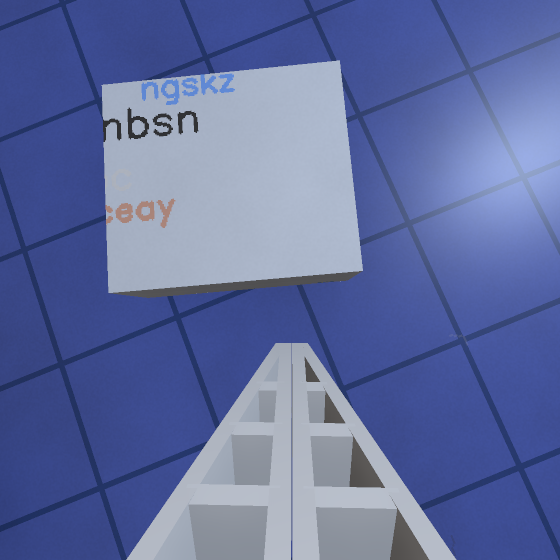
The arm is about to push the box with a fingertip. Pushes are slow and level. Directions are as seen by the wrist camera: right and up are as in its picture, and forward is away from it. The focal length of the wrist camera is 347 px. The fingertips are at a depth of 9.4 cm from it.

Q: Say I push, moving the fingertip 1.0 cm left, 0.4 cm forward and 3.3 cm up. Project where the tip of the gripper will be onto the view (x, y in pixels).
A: (254, 248)

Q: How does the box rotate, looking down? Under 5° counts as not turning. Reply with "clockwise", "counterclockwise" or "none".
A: none

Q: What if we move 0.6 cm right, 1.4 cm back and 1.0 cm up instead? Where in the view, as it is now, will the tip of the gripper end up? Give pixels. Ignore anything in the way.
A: (321, 339)

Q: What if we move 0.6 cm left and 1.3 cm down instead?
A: (269, 416)

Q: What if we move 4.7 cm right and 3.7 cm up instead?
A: (465, 231)

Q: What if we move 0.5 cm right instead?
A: (310, 368)
